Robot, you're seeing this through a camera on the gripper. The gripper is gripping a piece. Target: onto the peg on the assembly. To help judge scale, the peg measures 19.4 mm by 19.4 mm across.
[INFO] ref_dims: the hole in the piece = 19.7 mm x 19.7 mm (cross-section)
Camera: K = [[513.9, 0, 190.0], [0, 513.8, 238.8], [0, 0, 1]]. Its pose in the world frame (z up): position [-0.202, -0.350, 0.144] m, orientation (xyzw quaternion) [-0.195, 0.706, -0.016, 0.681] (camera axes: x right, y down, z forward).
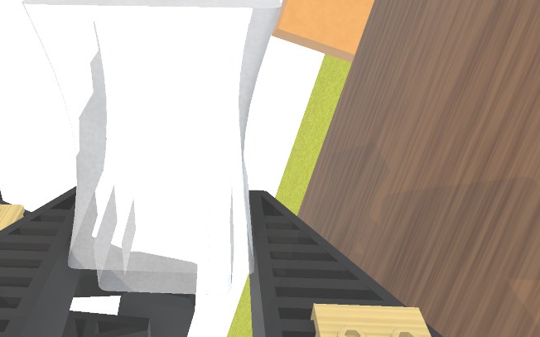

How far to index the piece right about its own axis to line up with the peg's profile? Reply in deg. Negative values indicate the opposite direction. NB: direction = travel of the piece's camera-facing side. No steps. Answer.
0
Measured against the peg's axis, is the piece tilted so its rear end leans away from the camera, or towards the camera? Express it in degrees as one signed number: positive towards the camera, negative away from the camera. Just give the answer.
1
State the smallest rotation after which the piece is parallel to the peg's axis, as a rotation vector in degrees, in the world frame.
[11, -4, 1]
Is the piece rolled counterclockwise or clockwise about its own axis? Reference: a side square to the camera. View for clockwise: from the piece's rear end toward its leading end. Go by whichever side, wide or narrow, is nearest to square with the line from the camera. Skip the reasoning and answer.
Clockwise
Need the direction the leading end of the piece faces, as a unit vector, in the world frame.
[0.37, 0.89, -0.27]
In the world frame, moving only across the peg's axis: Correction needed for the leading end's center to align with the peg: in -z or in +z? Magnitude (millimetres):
+z, 0.4 mm
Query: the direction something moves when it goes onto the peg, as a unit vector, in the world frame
[0.35, 0.93, -0.07]
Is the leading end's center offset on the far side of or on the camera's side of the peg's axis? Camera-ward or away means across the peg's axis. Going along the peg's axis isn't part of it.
Camera's side
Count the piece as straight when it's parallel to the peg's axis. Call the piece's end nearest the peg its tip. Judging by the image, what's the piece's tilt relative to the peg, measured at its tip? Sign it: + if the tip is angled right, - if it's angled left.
12°
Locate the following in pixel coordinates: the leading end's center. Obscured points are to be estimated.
[169, 252]
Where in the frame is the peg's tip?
[162, 273]
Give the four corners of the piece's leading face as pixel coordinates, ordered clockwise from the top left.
[118, 217], [229, 220], [231, 296], [97, 291]
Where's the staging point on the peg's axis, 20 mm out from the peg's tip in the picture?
[177, 213]
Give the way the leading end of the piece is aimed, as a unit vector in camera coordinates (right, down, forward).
[0.00, 0.81, 0.59]
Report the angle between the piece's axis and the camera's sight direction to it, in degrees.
52 degrees
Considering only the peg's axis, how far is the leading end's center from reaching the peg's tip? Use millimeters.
10.7 mm
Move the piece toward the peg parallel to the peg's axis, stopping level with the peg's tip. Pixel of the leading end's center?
[162, 284]
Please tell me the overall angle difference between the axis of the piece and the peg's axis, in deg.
12 degrees
